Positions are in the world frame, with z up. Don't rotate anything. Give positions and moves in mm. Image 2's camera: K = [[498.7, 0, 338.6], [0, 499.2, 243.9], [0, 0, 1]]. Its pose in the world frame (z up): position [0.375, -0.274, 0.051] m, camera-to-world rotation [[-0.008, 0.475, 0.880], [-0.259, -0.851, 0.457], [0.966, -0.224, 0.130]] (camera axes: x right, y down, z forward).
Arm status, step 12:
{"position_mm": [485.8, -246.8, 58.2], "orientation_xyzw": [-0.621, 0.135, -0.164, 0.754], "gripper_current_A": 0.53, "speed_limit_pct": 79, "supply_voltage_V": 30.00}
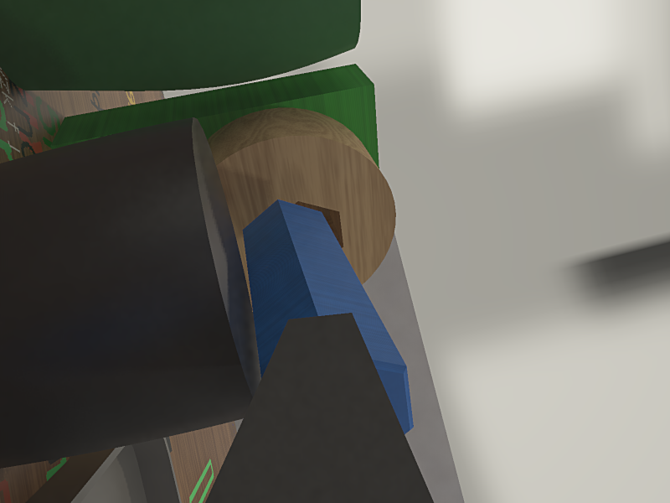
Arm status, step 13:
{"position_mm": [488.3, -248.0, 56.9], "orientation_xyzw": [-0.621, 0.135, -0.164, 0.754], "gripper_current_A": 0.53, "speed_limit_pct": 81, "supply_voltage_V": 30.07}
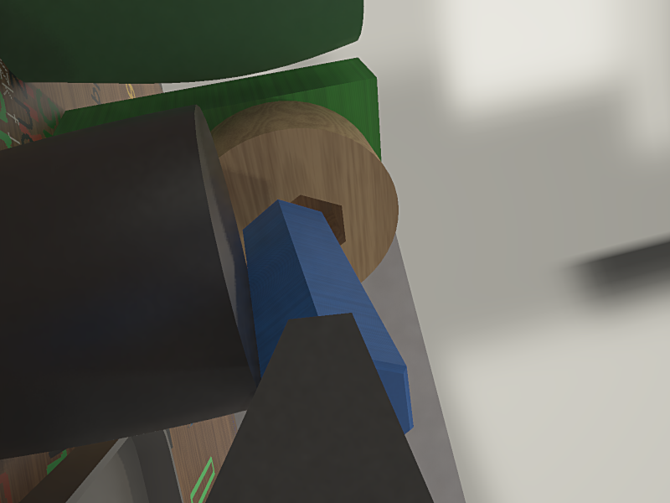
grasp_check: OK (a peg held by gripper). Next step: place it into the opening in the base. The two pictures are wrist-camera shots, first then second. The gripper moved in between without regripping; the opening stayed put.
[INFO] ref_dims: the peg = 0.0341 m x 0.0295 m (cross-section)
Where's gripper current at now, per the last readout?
0.53 A
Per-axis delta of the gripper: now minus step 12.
[2.5, -1.2, -1.3]
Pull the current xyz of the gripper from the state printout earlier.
[488.3, -248.0, 56.9]
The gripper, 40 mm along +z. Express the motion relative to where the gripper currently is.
[0.0, 0.0, 40.0]
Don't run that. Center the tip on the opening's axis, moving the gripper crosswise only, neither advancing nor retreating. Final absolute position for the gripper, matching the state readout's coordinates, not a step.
[501.9, -254.2, 66.9]
